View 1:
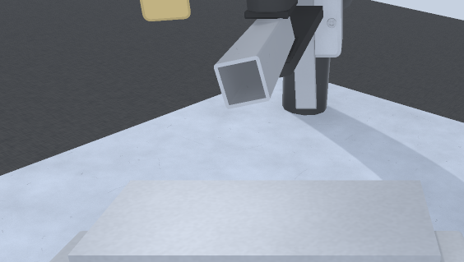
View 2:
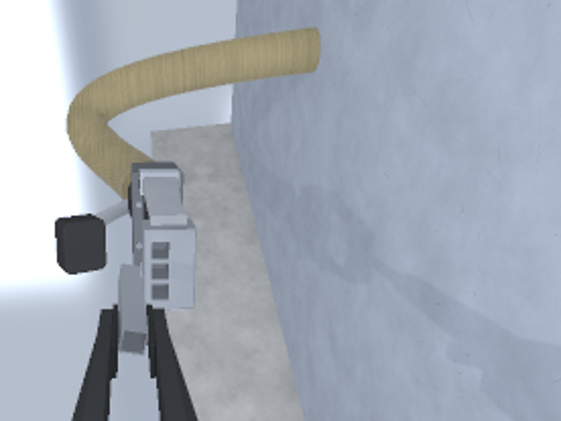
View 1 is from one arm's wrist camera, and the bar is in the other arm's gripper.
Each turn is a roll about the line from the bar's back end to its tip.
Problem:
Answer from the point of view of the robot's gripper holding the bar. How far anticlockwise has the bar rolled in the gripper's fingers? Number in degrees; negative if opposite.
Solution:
-11

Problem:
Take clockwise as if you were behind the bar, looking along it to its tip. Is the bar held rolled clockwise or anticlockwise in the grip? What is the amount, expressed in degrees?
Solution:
Clockwise, 11 degrees

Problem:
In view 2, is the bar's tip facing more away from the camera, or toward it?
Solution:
Away
